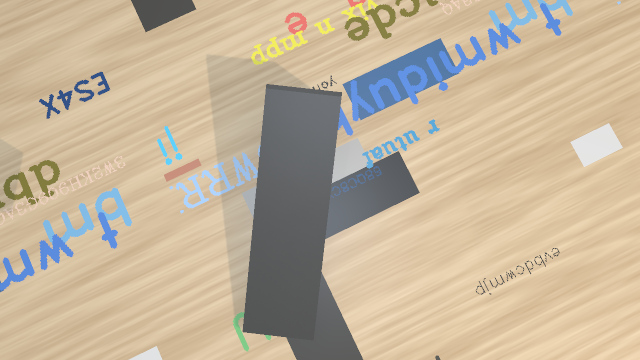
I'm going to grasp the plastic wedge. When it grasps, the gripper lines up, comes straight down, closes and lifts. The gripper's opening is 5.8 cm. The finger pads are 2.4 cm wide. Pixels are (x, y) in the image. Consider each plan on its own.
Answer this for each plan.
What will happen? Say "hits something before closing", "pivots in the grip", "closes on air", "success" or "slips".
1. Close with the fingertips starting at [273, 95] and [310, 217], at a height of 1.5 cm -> hits something before closing
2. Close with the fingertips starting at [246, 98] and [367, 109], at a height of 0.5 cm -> success
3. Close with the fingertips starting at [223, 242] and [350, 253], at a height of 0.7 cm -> success
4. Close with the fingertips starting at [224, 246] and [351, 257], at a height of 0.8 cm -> success
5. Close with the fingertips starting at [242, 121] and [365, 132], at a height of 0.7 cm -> success
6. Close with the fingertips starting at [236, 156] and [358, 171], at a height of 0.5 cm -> success
